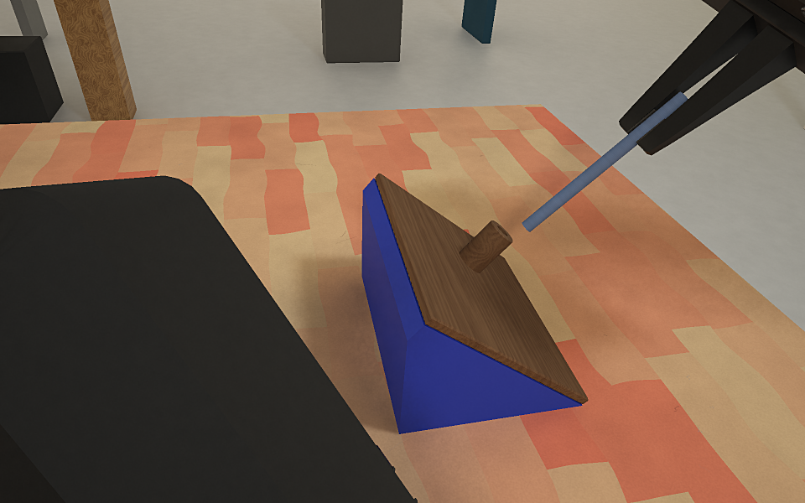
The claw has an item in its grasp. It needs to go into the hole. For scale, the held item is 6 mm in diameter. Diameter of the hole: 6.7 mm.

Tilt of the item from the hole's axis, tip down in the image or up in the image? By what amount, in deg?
Up, 4 deg
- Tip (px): (526, 227)
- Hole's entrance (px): (502, 230)
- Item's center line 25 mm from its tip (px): (567, 192)
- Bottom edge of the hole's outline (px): (507, 235)
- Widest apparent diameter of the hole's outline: 14 px
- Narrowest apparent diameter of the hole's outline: 3 px
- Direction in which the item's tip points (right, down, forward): [-0.68, 0.62, 0.39]
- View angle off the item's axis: 79 deg

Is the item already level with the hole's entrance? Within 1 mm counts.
No
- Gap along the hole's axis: 7.2 mm
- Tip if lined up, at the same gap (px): (513, 220)
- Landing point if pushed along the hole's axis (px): (515, 237)
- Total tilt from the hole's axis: 5 deg
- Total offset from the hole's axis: 12.4 mm
